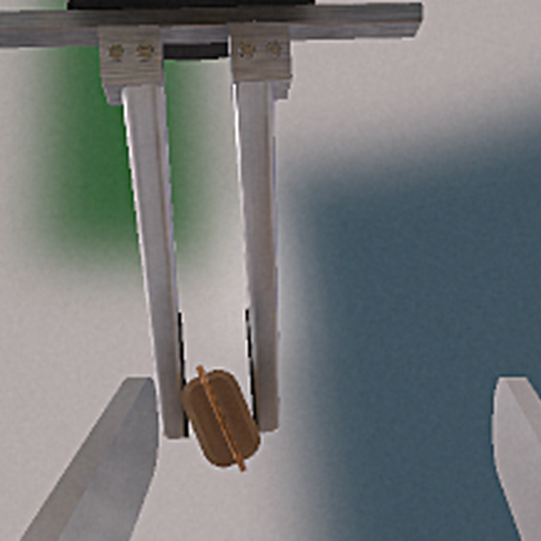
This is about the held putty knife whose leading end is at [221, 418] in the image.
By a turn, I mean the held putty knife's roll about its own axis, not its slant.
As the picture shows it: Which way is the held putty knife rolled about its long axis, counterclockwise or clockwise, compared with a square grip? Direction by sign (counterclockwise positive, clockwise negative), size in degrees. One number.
19

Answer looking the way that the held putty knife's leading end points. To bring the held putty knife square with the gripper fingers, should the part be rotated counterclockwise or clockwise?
Counterclockwise

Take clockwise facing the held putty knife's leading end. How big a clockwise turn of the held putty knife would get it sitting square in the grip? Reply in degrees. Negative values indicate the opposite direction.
19

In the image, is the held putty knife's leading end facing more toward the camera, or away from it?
Toward
